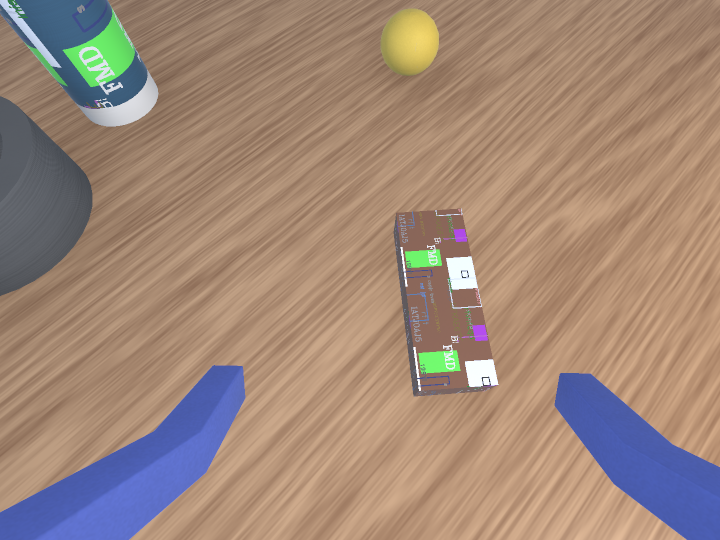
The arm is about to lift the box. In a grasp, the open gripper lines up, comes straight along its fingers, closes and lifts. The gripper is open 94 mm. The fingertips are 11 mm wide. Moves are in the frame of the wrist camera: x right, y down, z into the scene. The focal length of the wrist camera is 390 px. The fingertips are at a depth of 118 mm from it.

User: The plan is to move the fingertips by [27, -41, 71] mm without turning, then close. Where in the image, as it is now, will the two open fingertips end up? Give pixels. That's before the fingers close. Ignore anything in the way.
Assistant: [343, 255] and [539, 258]

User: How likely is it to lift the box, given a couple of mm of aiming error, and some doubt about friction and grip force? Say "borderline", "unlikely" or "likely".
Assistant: unlikely

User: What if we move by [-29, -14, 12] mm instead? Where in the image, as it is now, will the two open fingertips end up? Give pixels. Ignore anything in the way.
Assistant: [168, 332] and [451, 337]

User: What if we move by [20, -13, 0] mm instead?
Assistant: [309, 341] and [623, 347]

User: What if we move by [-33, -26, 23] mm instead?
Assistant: [172, 293] and [433, 298]

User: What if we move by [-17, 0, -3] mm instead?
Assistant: [182, 385] and [502, 393]

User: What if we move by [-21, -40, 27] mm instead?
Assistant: [209, 254] and [462, 258]

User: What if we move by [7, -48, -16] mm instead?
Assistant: [251, 218] and [614, 224]

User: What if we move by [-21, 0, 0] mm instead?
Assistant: [175, 382] and [486, 390]

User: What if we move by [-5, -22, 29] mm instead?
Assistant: [253, 303] and [504, 307]
